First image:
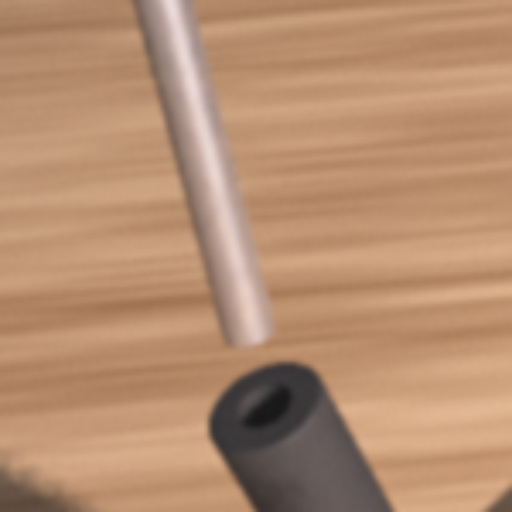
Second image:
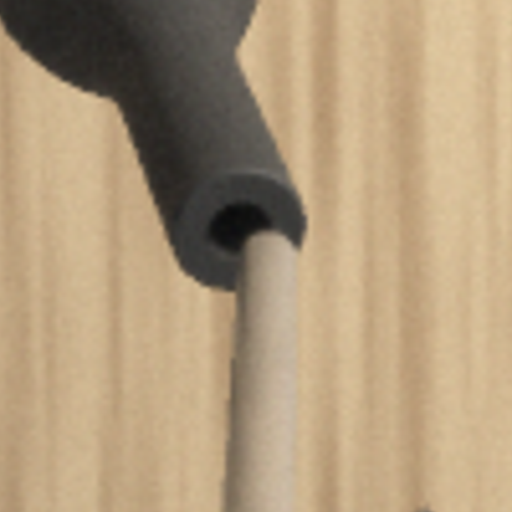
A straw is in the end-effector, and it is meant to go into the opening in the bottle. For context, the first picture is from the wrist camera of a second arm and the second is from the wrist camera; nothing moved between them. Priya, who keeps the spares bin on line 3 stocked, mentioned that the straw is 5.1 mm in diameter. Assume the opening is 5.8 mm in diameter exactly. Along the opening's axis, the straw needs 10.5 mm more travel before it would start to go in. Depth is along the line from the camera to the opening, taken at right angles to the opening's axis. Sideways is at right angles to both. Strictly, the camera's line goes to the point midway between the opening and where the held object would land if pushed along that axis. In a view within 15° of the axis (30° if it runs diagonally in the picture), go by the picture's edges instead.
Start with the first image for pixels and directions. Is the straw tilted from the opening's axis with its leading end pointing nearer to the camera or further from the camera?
nearer

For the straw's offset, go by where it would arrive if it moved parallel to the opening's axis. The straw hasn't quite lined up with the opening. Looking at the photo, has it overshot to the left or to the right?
It has overshot to the right.

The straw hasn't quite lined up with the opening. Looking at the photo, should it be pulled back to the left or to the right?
It should be pulled back to the left.

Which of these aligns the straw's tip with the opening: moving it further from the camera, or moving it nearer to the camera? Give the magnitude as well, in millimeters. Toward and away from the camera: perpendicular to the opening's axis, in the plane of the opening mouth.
further, 1 mm

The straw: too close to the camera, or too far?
Too close

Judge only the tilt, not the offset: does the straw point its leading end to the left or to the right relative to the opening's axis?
left

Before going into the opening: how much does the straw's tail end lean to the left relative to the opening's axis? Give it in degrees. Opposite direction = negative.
-12
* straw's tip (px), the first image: (249, 332)
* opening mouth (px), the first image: (264, 405)
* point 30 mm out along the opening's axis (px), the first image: (142, 195)
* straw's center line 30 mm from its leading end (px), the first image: (177, 59)
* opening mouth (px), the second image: (239, 231)
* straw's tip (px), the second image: (268, 260)
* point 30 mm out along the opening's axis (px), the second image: (310, 403)
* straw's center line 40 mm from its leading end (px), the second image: (260, 444)
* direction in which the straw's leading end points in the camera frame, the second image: [-0.01, -0.28, 0.96]
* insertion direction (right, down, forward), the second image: [-0.22, -0.41, 0.89]
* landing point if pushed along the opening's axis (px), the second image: (244, 205)
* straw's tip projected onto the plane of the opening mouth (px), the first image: (289, 402)
